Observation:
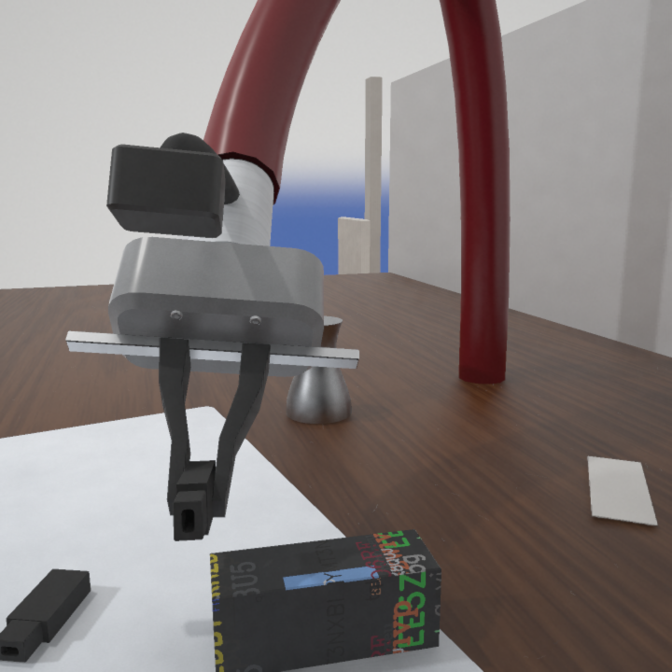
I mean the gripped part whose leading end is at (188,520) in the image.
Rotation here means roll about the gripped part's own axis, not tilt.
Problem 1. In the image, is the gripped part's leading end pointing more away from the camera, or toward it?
toward
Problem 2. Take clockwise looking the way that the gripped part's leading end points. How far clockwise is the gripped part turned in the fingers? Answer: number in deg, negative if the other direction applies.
+5.3
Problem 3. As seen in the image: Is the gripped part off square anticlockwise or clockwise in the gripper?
anticlockwise
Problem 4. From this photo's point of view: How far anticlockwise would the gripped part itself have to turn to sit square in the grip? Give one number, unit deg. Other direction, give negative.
-5.3
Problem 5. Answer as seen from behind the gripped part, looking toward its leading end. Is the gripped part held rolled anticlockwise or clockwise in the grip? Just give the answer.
clockwise
